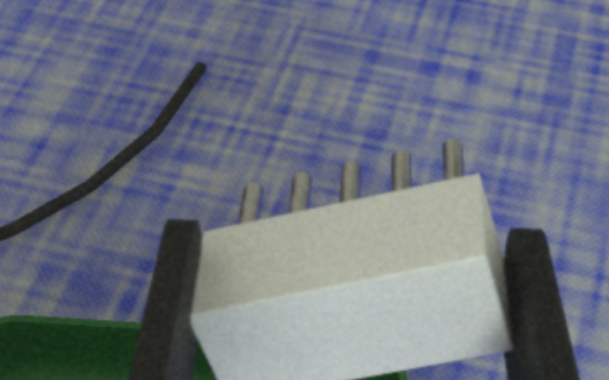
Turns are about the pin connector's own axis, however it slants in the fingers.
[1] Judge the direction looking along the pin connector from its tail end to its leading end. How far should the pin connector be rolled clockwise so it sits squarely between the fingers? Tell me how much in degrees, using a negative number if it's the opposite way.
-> 18
